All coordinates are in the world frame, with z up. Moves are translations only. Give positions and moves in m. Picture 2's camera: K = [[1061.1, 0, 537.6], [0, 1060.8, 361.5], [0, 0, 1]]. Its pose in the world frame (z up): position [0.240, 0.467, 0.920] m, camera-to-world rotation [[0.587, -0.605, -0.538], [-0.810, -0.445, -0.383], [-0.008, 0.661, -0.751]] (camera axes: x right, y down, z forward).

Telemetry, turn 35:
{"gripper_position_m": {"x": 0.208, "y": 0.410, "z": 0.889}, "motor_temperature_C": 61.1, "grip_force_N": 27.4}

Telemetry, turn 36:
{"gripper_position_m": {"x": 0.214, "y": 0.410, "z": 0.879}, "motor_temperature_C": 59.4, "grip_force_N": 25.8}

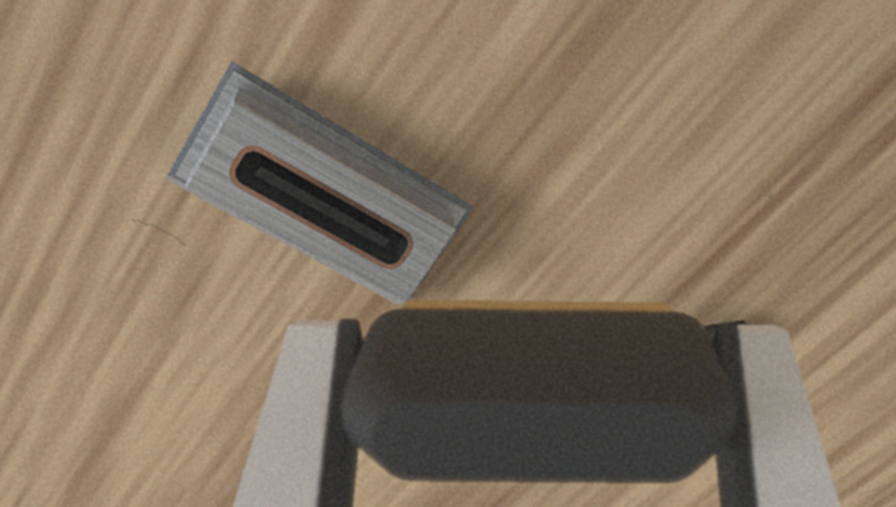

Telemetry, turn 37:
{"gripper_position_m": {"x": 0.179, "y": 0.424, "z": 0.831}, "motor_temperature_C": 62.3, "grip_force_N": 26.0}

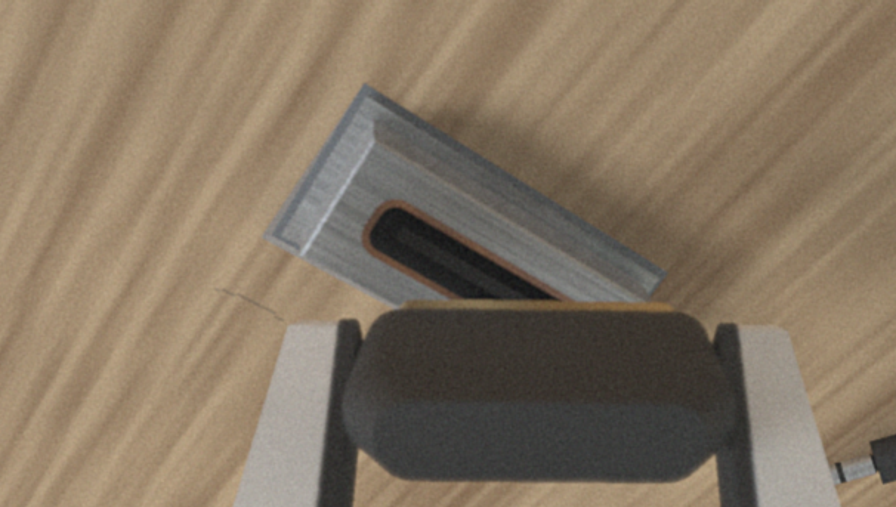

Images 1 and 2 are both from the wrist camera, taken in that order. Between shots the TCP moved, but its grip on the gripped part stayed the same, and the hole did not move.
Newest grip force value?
26.0 N
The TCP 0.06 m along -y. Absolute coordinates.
{"x": 0.179, "y": 0.364, "z": 0.831}
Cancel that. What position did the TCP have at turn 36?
{"x": 0.214, "y": 0.410, "z": 0.879}
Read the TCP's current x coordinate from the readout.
0.179
